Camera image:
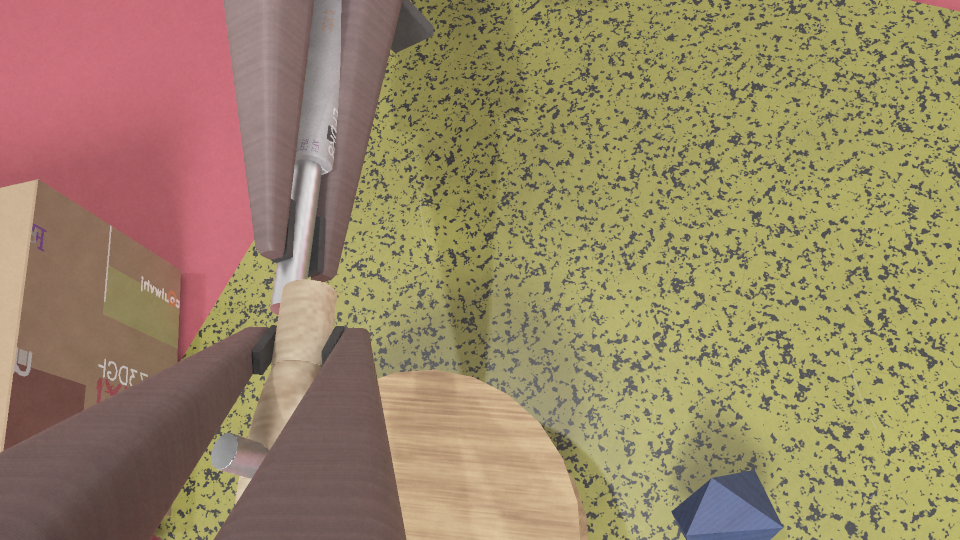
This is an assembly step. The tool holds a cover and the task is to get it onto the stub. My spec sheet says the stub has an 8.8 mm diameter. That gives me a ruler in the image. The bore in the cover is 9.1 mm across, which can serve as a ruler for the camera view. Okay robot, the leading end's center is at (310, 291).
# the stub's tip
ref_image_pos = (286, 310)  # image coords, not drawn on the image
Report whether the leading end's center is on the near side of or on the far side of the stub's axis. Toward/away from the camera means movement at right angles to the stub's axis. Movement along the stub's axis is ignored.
Near side
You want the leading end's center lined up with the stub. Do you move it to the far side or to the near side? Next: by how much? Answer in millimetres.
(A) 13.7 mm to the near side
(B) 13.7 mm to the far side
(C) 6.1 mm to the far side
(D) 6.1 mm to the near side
B
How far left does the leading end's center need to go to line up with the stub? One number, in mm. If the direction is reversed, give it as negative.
5.4
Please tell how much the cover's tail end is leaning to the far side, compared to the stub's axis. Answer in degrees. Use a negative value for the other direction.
0
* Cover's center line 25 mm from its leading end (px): (298, 383)
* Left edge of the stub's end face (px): (270, 308)
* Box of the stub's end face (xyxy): [270, 302, 303, 317]
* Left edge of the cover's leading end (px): (282, 288)
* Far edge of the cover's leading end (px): (308, 303)
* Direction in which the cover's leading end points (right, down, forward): [0.01, -0.88, 0.48]
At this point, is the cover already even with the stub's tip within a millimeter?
Yes
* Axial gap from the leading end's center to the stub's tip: 0.5 mm
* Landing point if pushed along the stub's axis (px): (310, 289)
